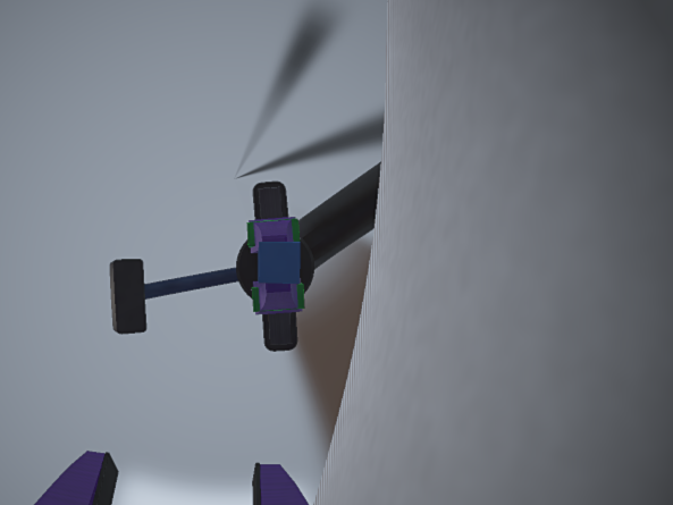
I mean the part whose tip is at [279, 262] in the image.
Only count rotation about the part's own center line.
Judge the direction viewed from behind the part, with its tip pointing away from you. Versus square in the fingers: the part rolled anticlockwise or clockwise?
anticlockwise
